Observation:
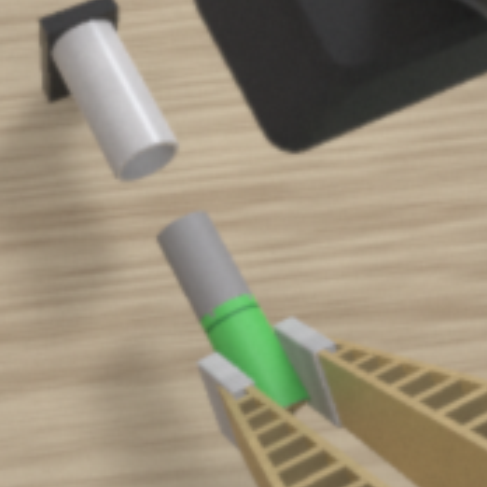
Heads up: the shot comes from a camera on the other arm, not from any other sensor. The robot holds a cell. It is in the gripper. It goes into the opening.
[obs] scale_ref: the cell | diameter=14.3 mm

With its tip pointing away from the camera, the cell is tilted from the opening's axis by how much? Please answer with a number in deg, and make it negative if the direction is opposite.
0
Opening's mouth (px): (147, 162)
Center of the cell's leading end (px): (181, 225)
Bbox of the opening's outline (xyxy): [120, 144, 174, 179]
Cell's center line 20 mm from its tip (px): (219, 297)
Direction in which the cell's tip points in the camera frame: [-0.43, -0.79, 0.45]
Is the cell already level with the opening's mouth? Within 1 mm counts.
No
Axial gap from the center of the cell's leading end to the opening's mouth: 19.1 mm
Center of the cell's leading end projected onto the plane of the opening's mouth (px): (147, 162)
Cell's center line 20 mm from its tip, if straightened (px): (219, 297)
